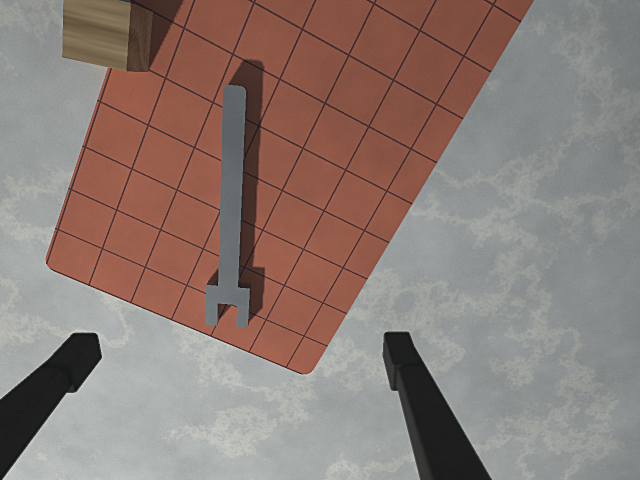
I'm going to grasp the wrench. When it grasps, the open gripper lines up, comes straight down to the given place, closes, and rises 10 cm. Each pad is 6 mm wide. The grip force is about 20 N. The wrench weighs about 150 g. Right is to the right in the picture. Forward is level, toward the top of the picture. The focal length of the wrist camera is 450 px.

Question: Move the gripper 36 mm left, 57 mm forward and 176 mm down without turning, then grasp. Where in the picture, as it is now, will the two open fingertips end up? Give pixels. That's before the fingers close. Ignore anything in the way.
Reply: (155, 98) and (285, 99)

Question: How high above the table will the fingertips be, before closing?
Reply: 2 mm

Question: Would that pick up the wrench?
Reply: Yes
